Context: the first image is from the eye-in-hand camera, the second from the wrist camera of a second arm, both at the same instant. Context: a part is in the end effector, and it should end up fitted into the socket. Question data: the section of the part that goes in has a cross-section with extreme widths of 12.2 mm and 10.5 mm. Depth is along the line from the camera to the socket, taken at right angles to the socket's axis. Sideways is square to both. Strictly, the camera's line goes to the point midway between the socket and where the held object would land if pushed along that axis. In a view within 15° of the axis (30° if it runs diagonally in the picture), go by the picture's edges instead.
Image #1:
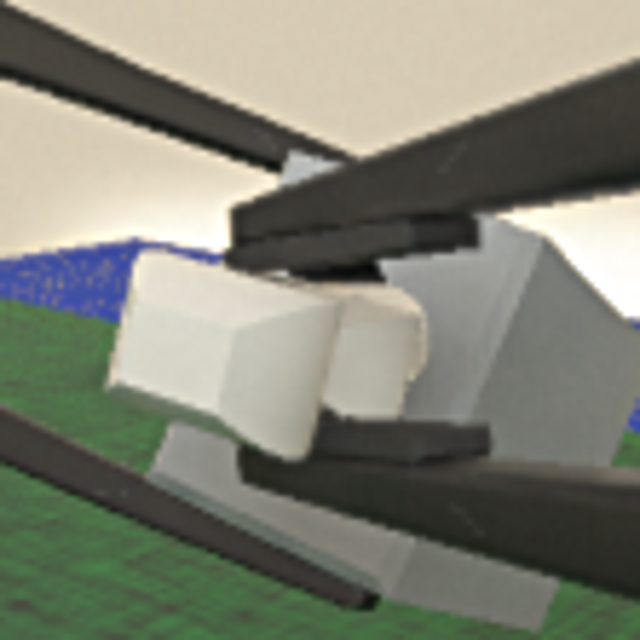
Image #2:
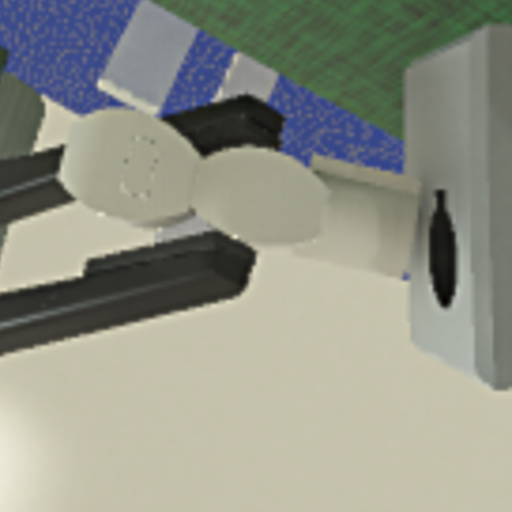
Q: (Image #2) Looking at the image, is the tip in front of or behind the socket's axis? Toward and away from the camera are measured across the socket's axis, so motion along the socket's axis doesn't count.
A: Behind

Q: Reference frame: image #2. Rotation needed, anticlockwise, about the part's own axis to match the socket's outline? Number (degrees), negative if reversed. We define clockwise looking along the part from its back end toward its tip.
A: -4.7

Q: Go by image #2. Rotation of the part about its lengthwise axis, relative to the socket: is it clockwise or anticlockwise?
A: Anticlockwise

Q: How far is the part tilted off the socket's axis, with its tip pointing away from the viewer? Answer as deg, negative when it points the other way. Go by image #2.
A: -7.8

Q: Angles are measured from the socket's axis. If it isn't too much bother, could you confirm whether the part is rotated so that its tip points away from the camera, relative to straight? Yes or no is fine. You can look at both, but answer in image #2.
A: No

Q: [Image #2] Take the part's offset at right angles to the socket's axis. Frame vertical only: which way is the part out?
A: Toward the top
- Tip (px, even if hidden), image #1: (380, 339)
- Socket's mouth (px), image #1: (331, 298)
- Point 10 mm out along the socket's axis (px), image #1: (287, 271)
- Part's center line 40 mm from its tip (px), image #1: (192, 354)
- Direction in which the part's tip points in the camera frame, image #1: [0.42, 0.04, 0.90]
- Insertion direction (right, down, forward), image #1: [0.46, 0.30, 0.84]
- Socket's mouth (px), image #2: (442, 257)
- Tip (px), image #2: (409, 236)
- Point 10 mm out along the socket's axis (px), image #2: (357, 260)
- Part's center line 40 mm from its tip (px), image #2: (93, 161)
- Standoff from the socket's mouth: 1.8 mm
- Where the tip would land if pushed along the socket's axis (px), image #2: (424, 236)
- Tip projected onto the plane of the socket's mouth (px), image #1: (387, 343)
